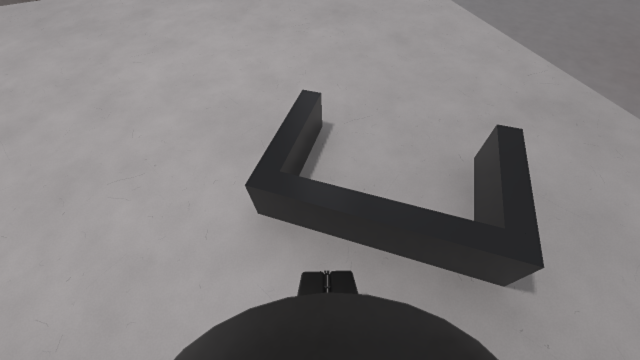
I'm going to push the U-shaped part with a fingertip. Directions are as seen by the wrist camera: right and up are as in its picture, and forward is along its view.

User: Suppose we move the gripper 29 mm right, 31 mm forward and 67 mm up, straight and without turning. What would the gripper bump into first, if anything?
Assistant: The U-shaped part

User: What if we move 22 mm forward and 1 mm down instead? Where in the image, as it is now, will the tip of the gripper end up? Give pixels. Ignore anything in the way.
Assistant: (326, 270)

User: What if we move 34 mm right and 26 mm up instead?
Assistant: (398, 228)

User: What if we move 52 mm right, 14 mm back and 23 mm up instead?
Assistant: (449, 242)
